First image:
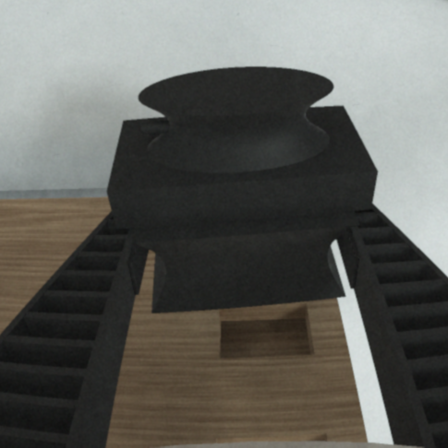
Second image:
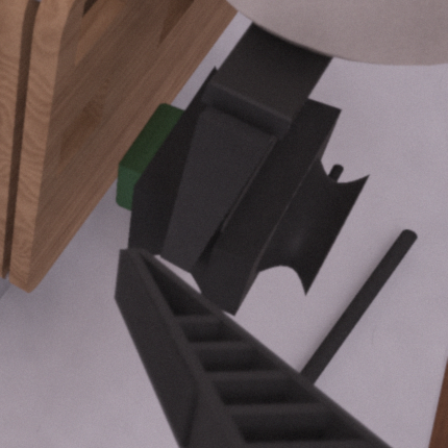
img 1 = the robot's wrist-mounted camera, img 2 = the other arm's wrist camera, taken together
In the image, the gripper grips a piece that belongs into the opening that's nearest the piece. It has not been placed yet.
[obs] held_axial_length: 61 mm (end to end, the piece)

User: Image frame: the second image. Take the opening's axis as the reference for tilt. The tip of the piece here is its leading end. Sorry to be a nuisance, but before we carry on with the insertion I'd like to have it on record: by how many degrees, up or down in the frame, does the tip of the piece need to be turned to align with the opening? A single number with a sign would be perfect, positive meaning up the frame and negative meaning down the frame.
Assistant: +4°
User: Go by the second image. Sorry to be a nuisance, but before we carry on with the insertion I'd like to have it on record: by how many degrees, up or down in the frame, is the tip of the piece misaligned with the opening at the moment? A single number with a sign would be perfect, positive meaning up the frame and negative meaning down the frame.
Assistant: -4°
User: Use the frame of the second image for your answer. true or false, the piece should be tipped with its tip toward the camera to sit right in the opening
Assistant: true
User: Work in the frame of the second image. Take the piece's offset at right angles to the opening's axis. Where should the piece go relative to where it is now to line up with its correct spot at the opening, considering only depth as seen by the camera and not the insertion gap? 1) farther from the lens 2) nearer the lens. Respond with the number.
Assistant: 2
